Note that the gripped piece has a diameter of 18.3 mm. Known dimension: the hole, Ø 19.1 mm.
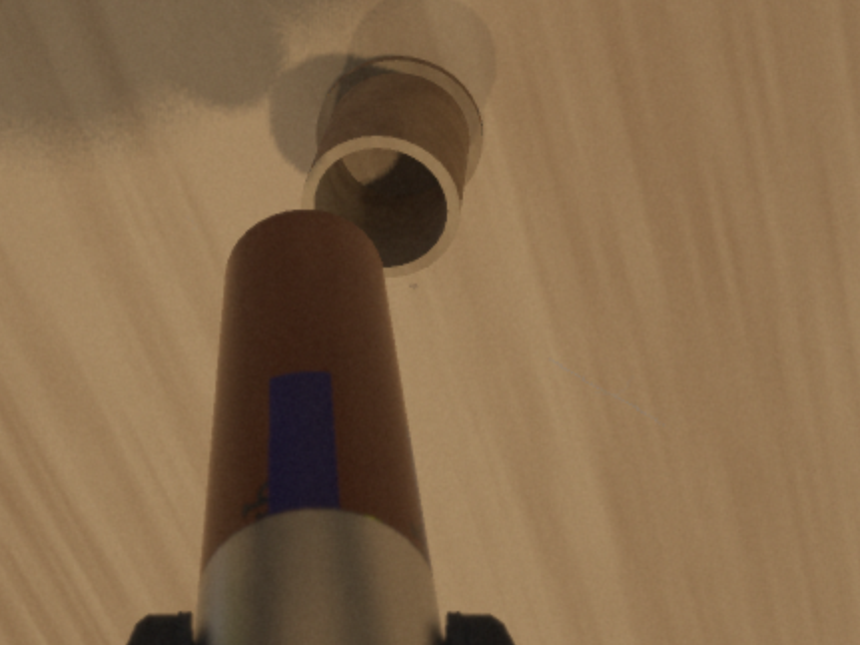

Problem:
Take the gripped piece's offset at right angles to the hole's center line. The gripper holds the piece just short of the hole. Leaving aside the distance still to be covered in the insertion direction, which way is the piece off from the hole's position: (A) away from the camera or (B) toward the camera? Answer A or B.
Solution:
B
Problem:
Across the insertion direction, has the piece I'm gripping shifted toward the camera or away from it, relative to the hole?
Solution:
It has shifted toward the camera.
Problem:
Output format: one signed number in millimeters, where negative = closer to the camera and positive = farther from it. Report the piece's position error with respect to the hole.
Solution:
-6.1
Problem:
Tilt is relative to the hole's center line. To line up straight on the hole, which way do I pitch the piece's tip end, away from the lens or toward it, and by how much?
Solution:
Toward the lens, 4°
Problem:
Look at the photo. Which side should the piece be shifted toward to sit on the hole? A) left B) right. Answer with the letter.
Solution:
B
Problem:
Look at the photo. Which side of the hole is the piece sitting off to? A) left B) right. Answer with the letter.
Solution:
A
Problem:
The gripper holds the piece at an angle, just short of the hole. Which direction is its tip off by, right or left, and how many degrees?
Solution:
Left, 10 degrees
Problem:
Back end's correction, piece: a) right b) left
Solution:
b
